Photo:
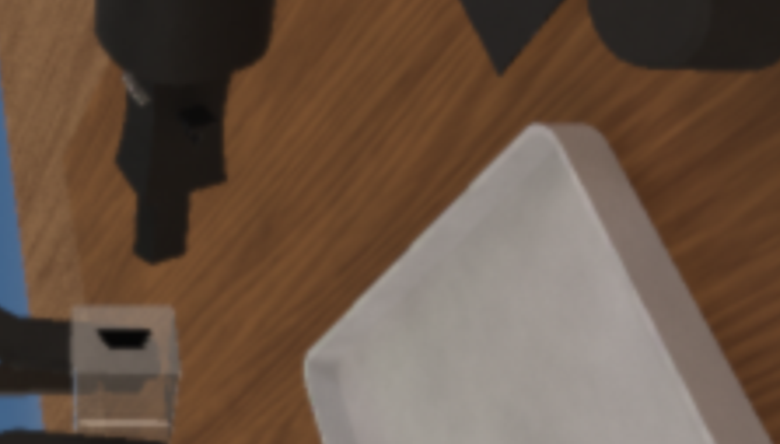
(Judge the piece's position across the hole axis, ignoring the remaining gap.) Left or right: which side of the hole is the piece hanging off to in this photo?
right

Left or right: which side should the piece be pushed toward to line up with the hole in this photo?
left

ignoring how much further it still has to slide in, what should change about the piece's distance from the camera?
make it farther

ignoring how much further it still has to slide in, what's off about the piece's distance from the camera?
it's too close

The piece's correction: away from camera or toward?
Away from the camera.

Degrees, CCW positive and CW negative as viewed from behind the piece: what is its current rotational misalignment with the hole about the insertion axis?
22°

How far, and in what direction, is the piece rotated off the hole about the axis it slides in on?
22 degrees counterclockwise

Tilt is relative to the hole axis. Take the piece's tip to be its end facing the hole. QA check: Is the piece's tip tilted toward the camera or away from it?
The tip is tilted 11° toward the camera.
